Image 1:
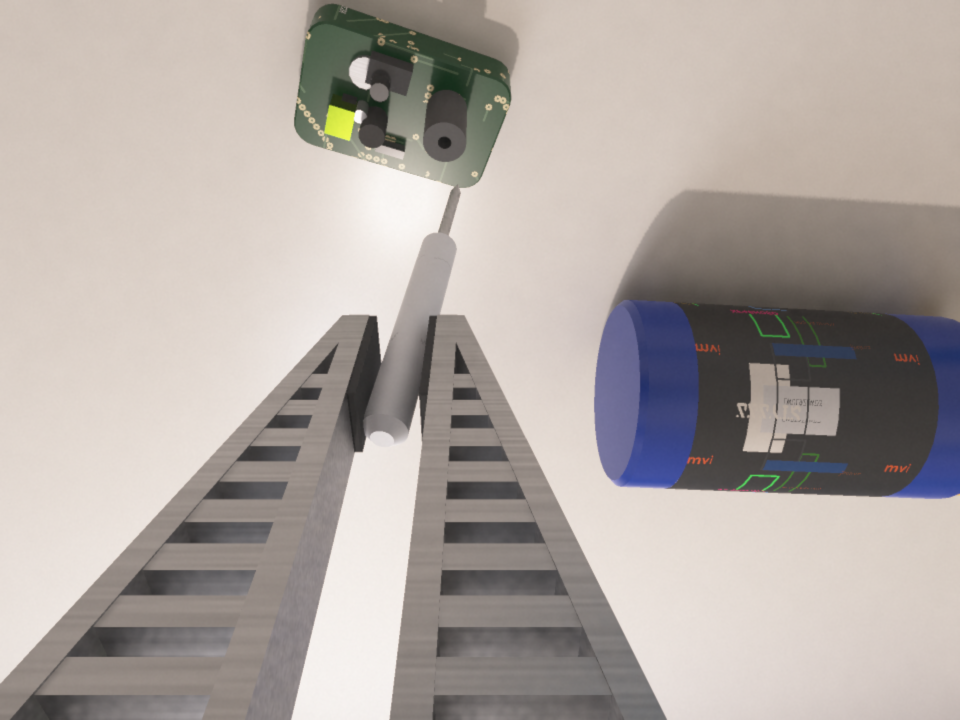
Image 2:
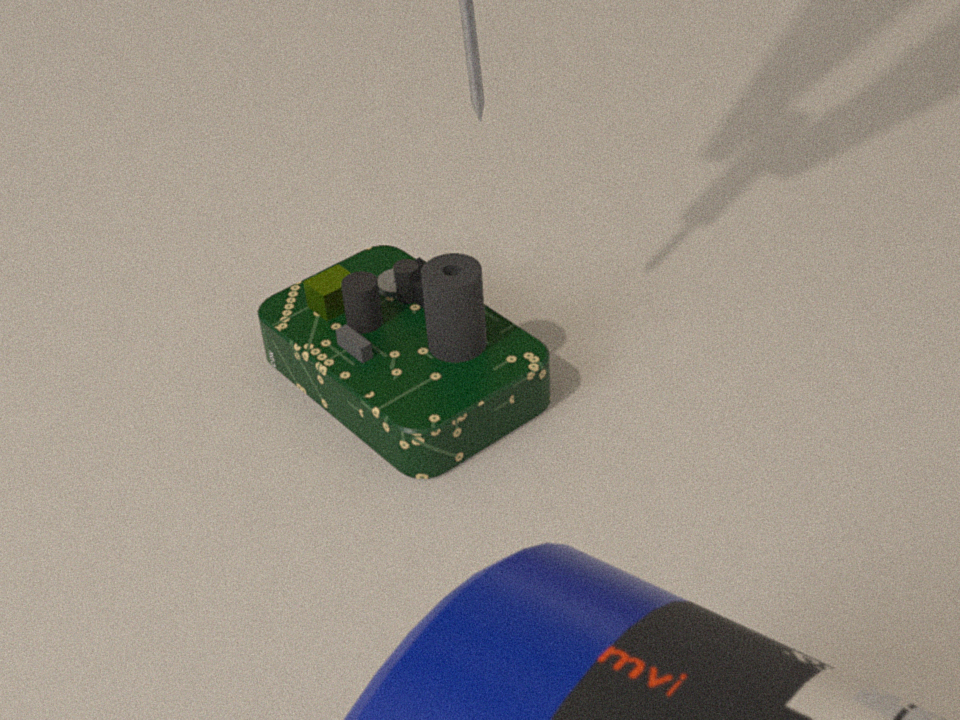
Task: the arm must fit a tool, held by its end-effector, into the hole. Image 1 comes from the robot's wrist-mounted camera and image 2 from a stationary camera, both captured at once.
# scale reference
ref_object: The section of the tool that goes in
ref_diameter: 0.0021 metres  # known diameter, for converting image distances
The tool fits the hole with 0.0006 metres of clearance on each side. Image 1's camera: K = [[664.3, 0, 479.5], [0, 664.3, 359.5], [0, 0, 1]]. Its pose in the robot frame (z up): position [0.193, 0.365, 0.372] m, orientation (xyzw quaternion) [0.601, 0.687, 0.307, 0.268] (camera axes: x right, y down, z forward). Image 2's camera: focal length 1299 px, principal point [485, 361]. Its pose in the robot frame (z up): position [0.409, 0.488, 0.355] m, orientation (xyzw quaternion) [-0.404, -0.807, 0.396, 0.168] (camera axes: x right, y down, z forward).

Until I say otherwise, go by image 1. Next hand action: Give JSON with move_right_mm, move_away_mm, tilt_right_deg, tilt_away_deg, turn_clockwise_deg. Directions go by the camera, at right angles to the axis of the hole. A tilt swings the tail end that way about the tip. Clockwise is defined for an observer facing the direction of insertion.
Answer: {"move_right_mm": -3.4, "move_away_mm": 5.9, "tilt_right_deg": 7, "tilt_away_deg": 4, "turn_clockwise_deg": 0}

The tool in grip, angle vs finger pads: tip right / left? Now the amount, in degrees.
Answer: 7.0 degrees right
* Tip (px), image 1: [457, 185]
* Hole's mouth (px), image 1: [444, 142]
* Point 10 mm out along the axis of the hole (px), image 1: [443, 166]
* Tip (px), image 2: [480, 121]
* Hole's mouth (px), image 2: [451, 270]
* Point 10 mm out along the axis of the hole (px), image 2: [447, 220]
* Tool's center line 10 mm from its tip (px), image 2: [472, 60]
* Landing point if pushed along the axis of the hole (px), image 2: [488, 259]
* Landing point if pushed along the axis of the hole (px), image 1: [460, 120]
